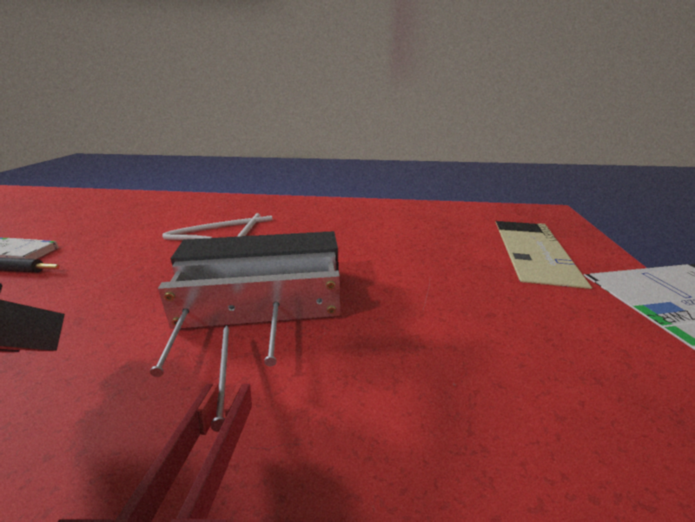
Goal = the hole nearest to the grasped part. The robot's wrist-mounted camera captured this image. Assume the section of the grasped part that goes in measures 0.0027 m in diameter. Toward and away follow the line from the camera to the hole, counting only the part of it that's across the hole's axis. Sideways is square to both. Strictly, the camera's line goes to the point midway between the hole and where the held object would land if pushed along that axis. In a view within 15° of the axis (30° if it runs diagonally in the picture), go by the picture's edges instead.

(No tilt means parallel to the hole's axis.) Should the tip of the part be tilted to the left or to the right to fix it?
The tip should be tilted to the right.
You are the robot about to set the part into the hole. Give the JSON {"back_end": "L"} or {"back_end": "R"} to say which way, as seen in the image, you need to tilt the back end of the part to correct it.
{"back_end": "L"}
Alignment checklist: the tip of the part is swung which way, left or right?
left
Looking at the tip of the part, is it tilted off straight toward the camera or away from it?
Away
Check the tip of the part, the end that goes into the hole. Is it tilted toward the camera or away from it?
Away from it
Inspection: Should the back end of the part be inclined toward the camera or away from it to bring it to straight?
The back end should be inclined 11° away from the camera.
